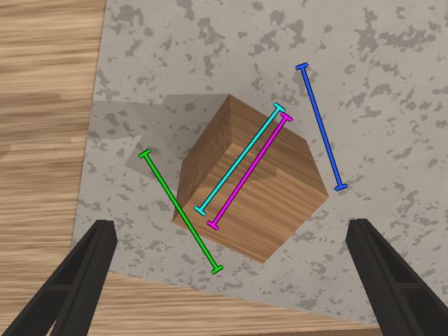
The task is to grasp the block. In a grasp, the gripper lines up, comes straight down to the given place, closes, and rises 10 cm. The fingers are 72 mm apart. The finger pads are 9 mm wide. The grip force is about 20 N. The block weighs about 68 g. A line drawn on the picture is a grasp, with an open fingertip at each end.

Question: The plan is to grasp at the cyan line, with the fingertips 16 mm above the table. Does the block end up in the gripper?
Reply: Yes.
